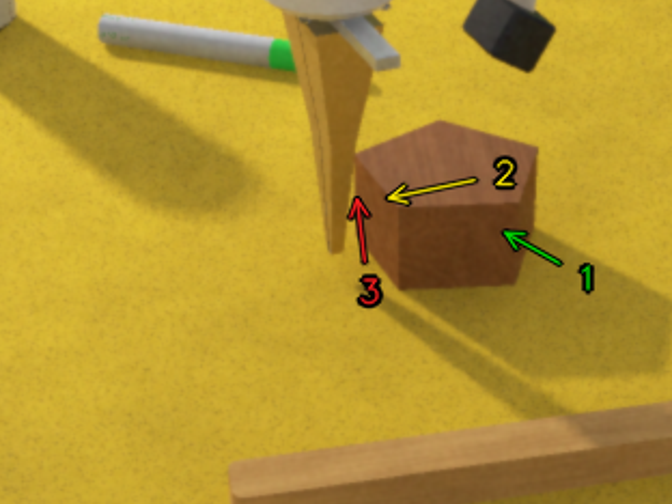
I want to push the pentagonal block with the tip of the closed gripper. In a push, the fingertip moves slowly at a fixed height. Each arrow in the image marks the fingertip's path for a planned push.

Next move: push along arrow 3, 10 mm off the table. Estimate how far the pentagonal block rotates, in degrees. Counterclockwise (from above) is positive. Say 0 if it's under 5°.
-12
